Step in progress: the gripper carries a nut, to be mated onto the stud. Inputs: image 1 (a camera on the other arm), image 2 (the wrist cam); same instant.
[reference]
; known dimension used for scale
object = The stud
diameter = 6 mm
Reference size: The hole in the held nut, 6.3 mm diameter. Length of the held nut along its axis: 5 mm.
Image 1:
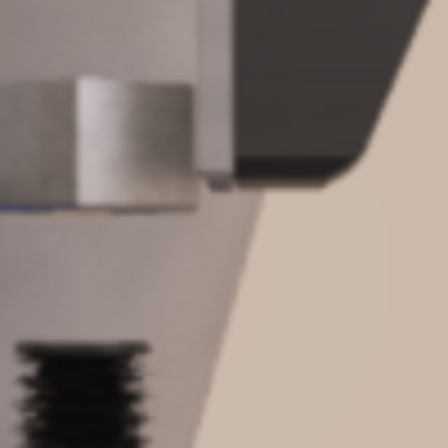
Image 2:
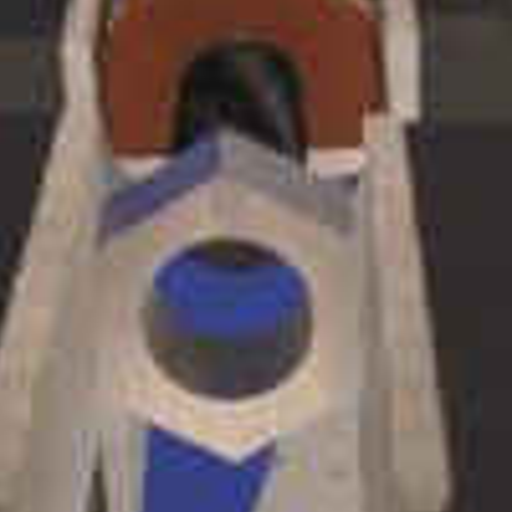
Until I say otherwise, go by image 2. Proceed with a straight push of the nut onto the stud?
Yes. It's lined up and straight, so guide it straight on.
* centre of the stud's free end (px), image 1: [82, 341]
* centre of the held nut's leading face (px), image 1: [81, 214]
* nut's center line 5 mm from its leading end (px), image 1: [81, 92]
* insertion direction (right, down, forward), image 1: [0.00, 1.00, 0.00]
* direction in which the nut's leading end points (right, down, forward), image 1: [0.00, 1.00, 0.00]
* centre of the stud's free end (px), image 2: [235, 206]
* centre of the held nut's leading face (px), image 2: [231, 262]
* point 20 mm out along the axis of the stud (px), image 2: [221, 446]
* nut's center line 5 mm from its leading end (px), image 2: [227, 318]
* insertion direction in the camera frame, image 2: [0.01, -0.17, 0.99]
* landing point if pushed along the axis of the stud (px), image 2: [234, 209]
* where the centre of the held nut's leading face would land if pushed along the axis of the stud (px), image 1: [81, 341]
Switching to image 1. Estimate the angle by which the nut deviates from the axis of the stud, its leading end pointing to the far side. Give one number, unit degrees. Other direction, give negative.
0
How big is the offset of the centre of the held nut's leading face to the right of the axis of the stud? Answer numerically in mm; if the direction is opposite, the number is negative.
0.0
